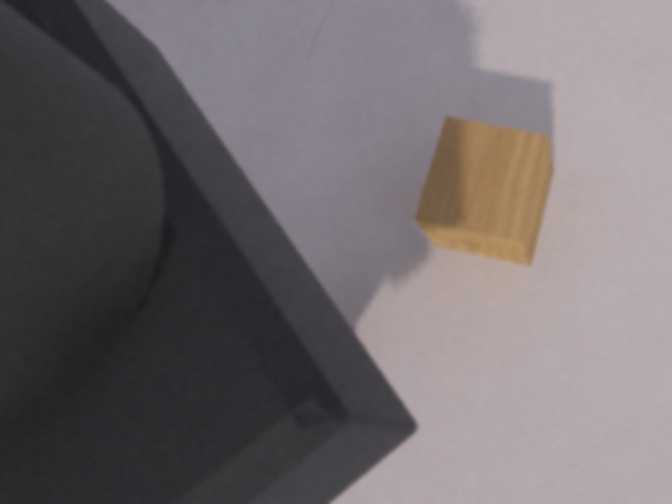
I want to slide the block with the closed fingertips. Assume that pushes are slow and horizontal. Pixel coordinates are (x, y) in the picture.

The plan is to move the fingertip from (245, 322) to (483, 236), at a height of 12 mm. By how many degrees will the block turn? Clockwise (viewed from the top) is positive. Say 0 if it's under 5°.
-26
